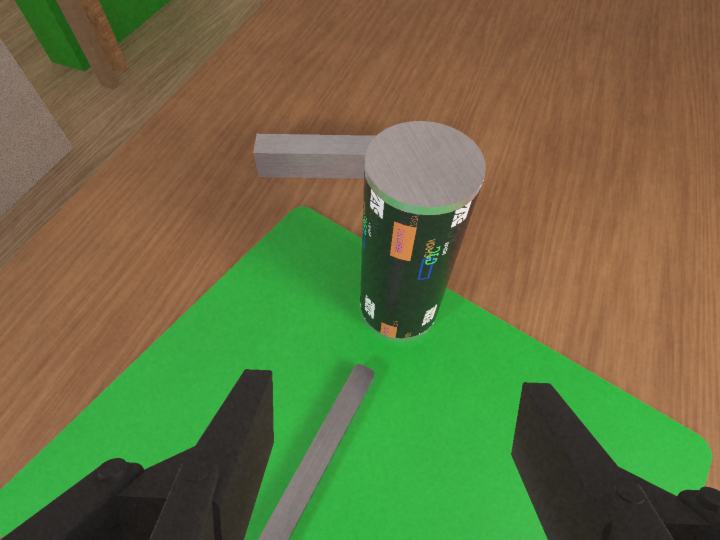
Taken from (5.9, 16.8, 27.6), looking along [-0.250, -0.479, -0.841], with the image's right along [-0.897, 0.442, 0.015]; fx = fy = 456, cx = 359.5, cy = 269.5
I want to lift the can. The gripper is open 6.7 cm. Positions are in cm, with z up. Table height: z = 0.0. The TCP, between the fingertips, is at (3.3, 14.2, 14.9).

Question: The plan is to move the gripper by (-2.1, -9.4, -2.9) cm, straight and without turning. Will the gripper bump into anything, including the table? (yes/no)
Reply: yes

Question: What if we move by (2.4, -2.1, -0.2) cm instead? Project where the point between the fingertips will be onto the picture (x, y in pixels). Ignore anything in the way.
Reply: (284, 386)

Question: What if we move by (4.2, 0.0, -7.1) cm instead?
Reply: (283, 513)
